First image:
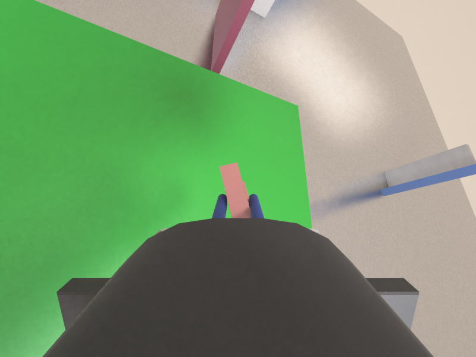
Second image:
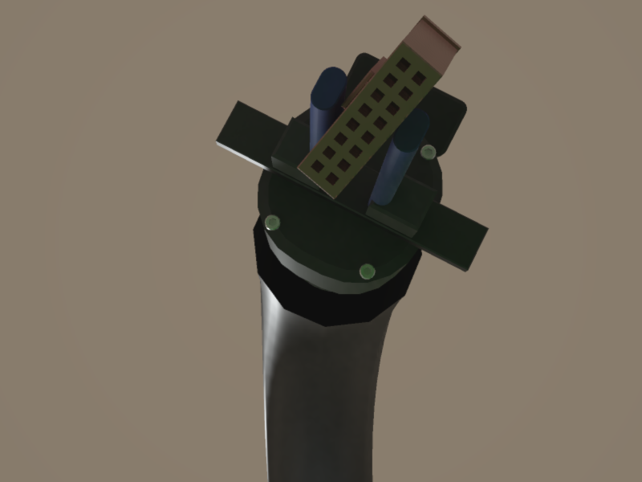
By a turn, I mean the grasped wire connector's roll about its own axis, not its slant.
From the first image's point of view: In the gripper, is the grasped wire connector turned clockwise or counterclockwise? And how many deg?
Counterclockwise, 14 deg
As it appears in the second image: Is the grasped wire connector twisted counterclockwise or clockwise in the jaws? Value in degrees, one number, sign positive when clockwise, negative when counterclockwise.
14
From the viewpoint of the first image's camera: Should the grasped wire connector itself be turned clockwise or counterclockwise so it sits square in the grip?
Clockwise
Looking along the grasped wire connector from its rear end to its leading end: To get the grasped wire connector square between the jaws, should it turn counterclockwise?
No
